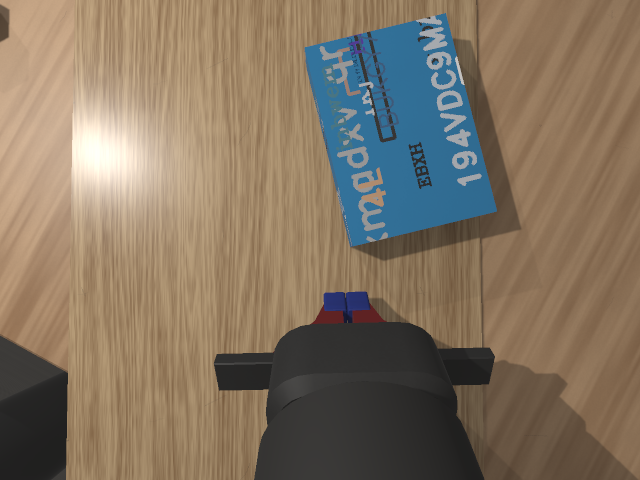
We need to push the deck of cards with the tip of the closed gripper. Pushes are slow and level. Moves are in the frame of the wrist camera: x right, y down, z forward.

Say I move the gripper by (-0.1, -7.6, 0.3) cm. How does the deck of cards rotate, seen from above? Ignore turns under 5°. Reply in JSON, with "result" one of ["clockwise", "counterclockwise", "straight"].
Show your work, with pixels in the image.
The push goes from (345, 299) to (344, 146).
In the image, it goes mostly up.
The center of mass is at (395, 134).
The push's line passes left of the center of mass.
Pushing up, left of the center of mass, turns it clockwise.
Answer: {"result": "clockwise"}

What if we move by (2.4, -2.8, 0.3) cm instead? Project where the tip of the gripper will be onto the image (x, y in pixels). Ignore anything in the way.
(393, 242)

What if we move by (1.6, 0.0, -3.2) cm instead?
(389, 311)

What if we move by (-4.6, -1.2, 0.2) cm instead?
(254, 275)

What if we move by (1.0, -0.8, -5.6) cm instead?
(385, 301)
